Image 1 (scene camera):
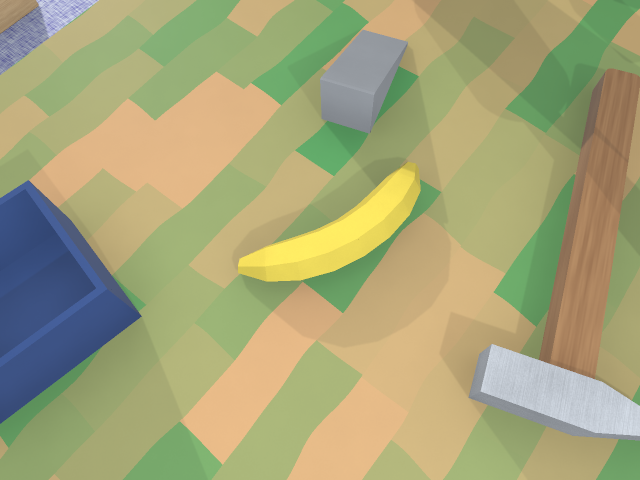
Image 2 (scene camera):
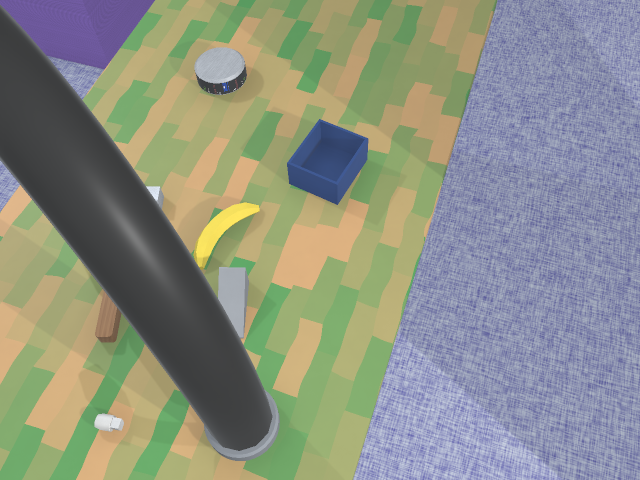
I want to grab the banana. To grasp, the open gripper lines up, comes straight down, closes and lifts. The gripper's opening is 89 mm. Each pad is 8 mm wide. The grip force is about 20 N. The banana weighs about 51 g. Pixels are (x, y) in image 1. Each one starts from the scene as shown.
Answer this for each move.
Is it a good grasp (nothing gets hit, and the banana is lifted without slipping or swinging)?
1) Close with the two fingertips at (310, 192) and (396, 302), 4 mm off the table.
Yes
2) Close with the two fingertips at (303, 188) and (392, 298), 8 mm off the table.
Yes
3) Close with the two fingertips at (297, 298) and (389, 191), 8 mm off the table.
No
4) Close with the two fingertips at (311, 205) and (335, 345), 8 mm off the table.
Yes
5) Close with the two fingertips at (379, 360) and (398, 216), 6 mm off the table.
No
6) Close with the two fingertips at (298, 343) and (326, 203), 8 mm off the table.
Yes
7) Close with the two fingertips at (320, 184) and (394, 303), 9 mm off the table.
Yes
